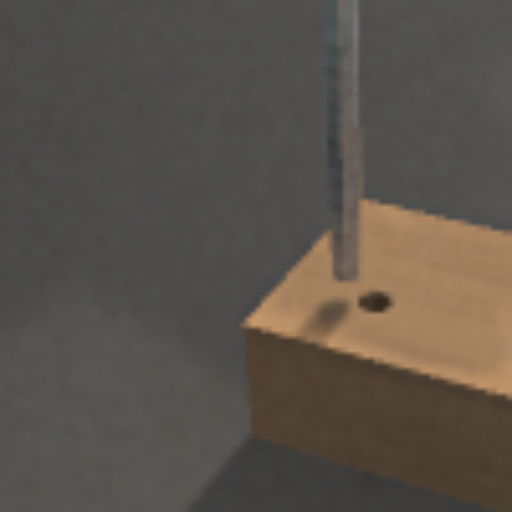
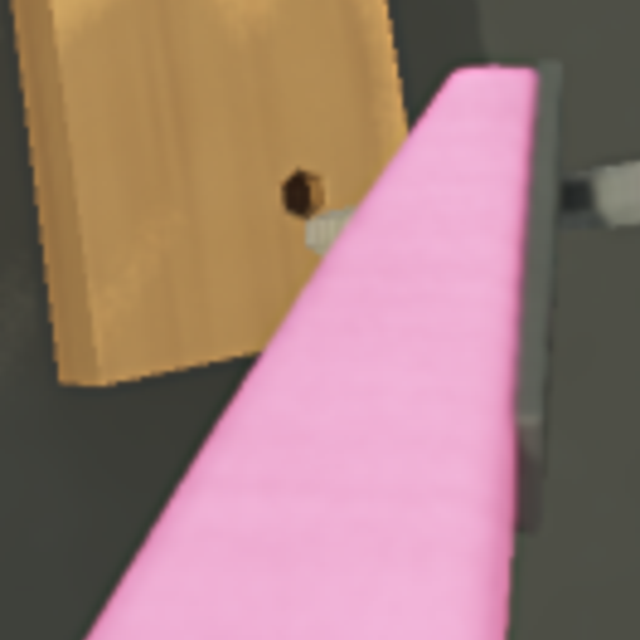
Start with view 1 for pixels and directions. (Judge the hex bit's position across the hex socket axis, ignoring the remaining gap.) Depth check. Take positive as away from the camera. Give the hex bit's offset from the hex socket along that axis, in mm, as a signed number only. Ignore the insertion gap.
+1
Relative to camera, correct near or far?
Near
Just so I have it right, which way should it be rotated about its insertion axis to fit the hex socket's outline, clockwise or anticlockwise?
Anticlockwise
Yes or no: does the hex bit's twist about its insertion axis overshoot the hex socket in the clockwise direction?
Yes
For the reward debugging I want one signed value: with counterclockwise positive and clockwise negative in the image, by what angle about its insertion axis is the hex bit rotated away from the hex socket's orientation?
-12°
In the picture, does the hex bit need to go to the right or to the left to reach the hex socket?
It needs to go to the right.
